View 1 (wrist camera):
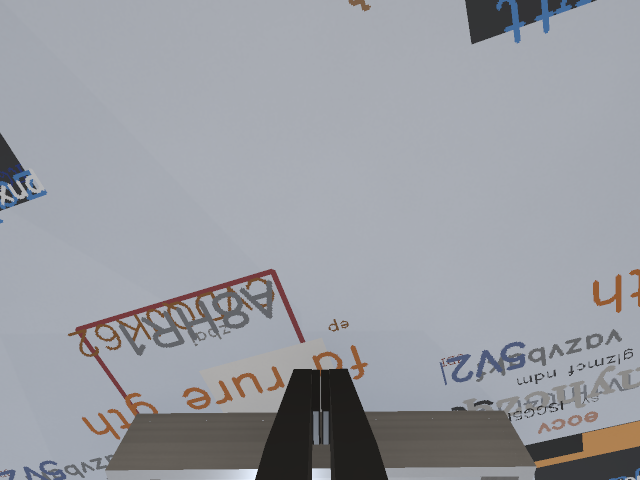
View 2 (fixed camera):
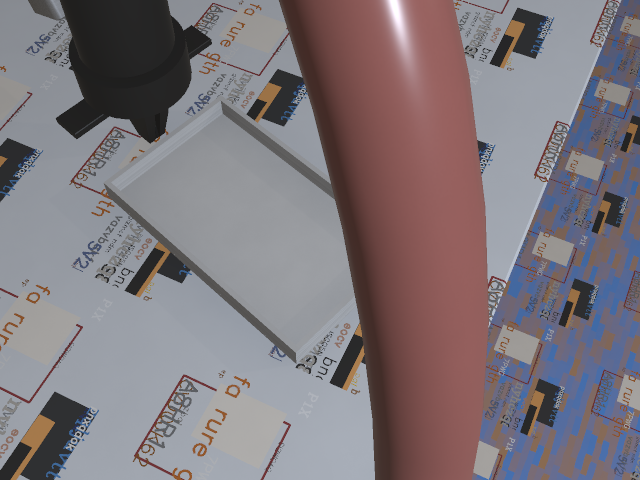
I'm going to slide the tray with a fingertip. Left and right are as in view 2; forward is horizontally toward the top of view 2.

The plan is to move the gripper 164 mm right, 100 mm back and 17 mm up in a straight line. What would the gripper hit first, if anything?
The tray
